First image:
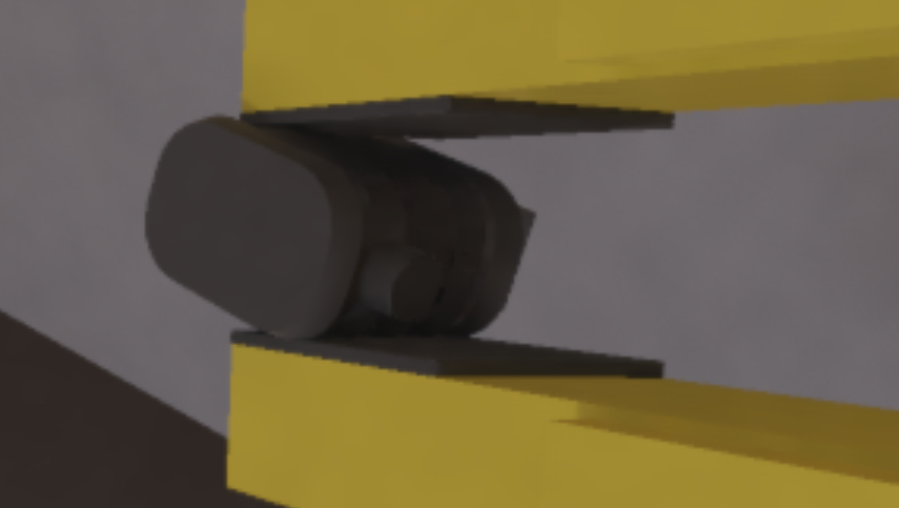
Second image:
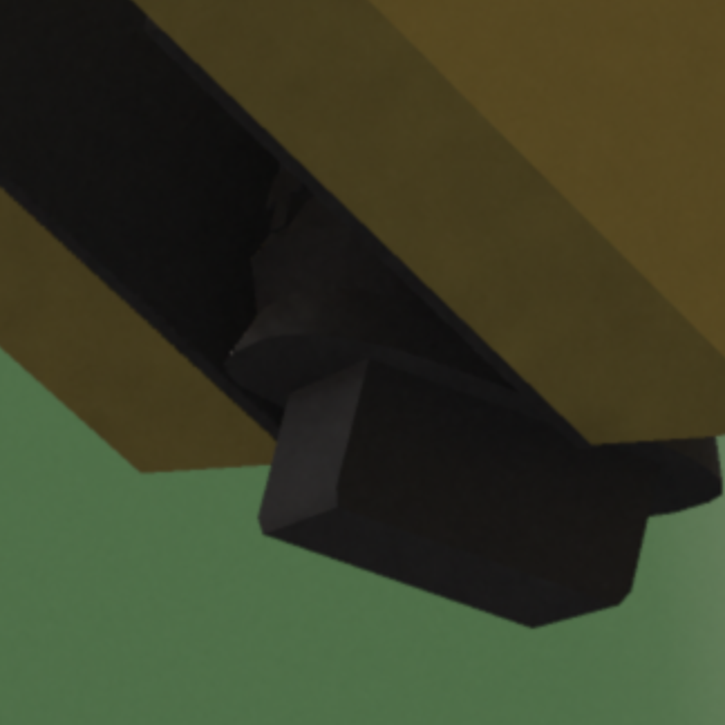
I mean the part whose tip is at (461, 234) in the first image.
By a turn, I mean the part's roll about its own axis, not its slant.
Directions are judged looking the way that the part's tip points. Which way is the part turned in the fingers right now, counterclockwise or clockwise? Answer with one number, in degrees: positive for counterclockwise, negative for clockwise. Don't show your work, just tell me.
-19
